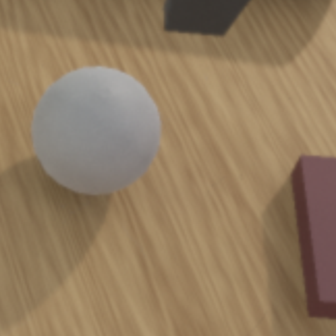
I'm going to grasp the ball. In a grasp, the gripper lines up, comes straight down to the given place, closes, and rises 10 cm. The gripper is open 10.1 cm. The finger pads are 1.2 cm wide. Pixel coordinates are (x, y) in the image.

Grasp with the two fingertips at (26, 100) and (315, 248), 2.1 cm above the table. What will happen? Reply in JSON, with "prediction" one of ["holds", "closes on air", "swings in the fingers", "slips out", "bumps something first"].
{"prediction": "holds"}
